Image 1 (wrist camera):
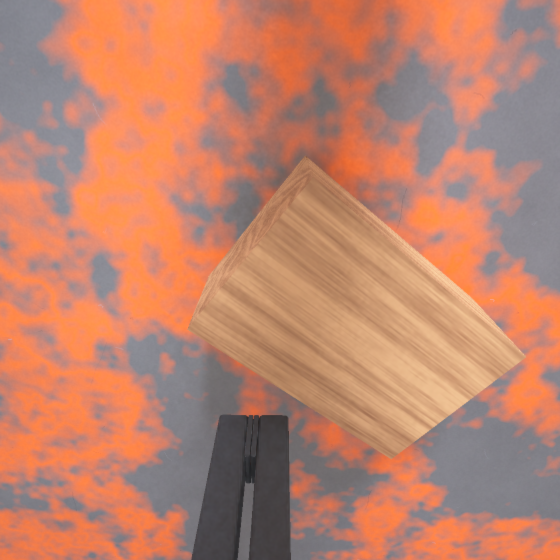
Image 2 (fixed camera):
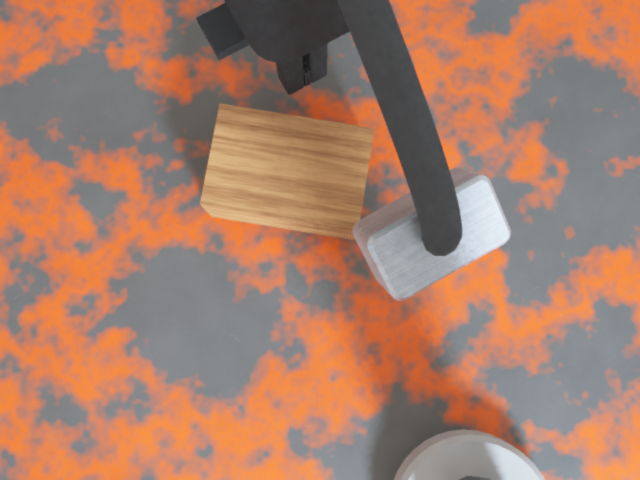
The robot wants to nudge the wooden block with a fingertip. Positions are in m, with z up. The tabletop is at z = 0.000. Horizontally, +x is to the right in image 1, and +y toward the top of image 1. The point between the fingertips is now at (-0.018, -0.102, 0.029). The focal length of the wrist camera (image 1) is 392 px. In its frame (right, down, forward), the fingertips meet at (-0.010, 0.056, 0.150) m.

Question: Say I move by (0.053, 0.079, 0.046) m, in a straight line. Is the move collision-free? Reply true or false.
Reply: false

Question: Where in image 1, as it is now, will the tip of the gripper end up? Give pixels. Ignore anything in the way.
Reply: (510, 307)

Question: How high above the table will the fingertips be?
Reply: 0.076 m
